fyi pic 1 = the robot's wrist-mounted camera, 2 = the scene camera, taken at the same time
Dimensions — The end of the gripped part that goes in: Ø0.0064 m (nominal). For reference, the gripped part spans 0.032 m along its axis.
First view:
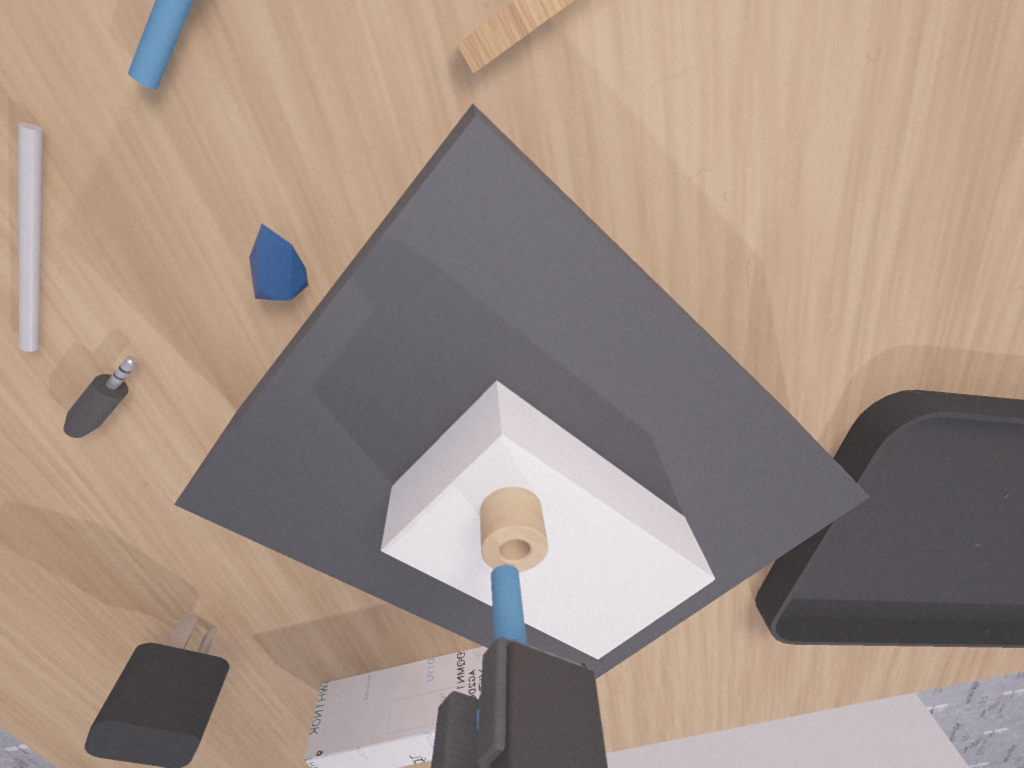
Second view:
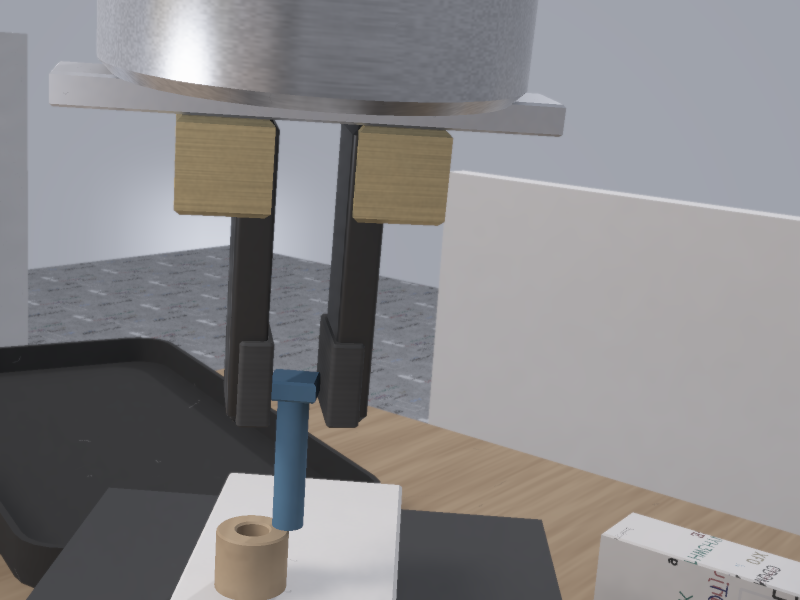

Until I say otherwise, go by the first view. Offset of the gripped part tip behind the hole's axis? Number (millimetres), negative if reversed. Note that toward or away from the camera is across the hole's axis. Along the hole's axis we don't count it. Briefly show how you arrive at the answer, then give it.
The first view: tip at (504, 574), hole at (515, 551)
The second view: tip at (287, 524), hole at (252, 528)
Let g be the gap along the axis, d the offset away from the first view's camera, and s the offset to the right in the first view
s ≈ -2.7 mm
In the first view it looks 4.6 mm out along the axis: 0.75 g + 0.66 d + 0.01 s = 4.6
In the second view it looks 7.0 mm across the axis (right is positive): 0.79 d - 0.62 s = 7.0
Solving: g = 0.2 mm, d = 6.7 mm
So: 6.7
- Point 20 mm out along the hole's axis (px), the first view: (524, 638)
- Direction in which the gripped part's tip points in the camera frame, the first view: [-0.08, -0.50, 0.86]
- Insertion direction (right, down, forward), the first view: [-0.08, -0.50, 0.86]
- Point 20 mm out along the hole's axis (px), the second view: (257, 434)
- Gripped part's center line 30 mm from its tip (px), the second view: (294, 383)
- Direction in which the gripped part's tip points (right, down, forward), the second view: [-0.07, 0.97, 0.21]
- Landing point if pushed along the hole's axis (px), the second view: (287, 525)
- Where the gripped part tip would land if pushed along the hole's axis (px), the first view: (504, 573)
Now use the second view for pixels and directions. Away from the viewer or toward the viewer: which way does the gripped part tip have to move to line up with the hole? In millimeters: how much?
Toward, 2.2 mm
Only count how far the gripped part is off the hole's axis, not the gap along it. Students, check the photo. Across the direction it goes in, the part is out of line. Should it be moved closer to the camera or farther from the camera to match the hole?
Closer
